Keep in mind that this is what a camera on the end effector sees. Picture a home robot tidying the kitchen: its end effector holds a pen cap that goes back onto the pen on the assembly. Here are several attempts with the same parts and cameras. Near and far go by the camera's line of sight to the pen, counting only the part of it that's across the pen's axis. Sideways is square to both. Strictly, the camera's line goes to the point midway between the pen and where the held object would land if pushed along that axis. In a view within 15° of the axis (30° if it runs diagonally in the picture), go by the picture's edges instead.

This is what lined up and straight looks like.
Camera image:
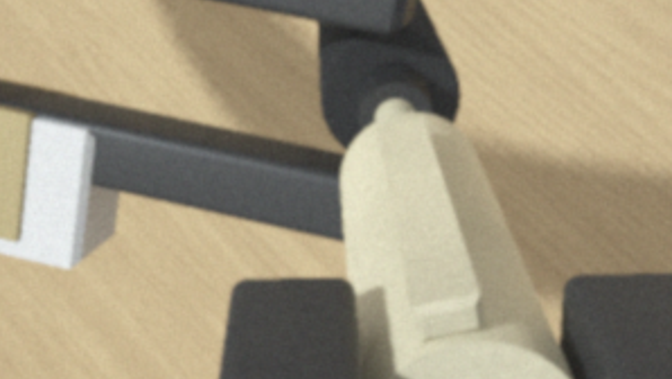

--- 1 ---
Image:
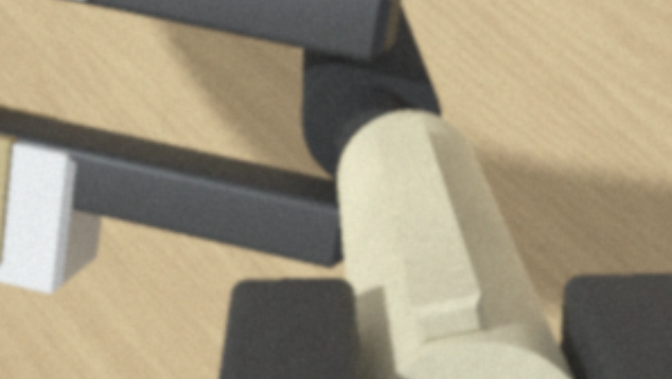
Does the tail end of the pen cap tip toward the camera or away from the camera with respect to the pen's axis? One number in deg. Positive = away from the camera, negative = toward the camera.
0

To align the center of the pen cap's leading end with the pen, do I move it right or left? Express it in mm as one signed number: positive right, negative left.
-2.7

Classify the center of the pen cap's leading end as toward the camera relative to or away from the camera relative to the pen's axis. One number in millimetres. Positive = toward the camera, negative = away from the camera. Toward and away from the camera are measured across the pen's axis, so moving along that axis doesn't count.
2.4
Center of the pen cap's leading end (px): [408, 178]

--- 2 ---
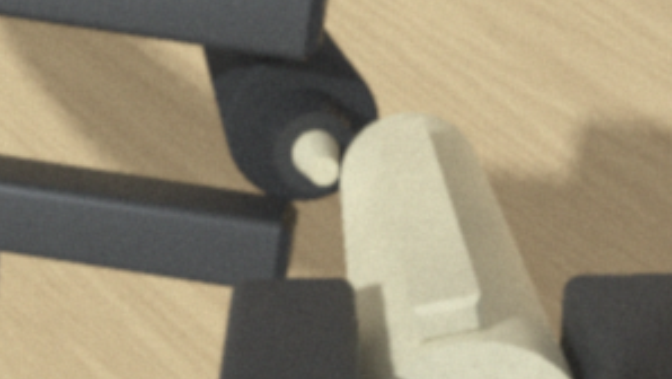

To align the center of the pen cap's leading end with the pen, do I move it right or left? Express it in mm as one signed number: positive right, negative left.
-7.1

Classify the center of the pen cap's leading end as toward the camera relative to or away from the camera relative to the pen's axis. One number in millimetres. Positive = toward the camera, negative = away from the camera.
-5.0
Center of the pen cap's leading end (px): [410, 179]

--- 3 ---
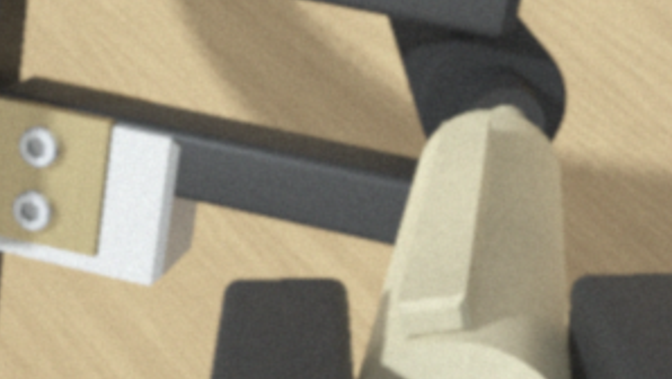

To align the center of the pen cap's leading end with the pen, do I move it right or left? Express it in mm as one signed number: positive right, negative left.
3.9
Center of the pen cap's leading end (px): [488, 177]

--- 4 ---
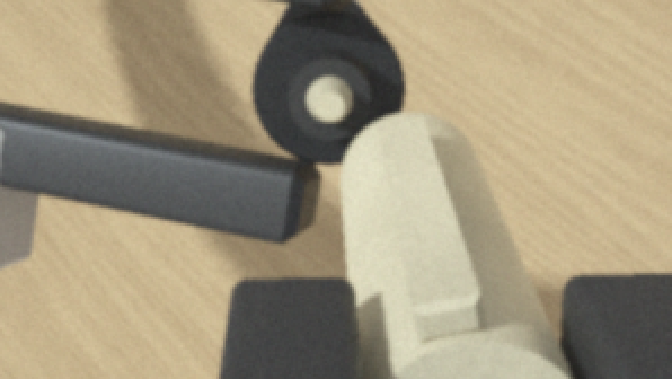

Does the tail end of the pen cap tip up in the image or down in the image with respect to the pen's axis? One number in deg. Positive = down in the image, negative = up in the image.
8

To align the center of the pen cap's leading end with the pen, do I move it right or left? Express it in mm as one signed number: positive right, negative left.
-8.2

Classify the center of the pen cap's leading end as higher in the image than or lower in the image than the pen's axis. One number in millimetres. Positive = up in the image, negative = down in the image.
-7.1
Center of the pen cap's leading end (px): [410, 179]
